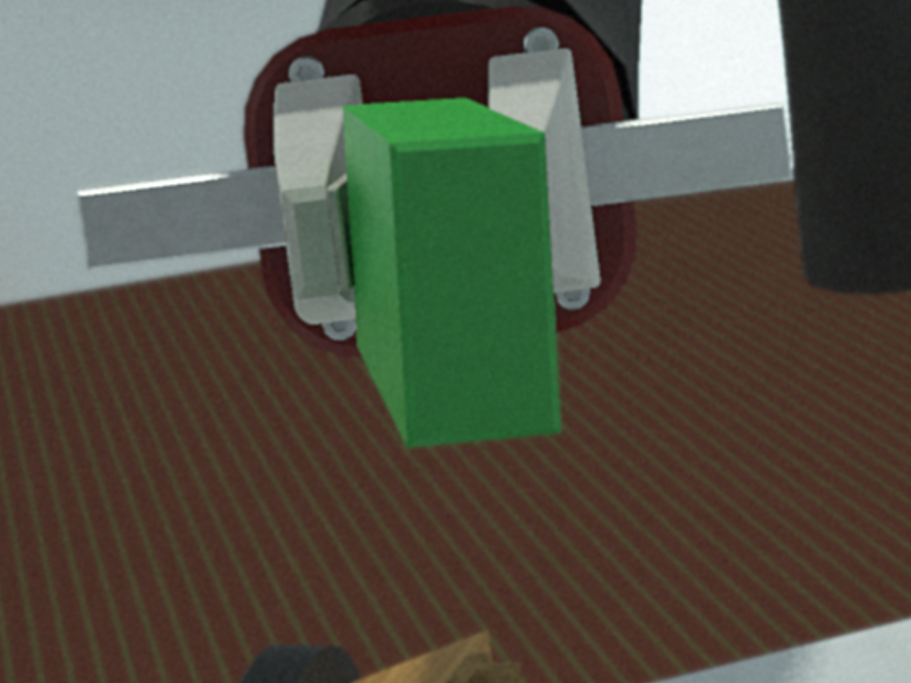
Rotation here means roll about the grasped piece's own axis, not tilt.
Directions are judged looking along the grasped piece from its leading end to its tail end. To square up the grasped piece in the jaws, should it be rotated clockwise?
No
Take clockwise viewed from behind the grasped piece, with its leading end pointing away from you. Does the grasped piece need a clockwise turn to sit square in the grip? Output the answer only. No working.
Yes
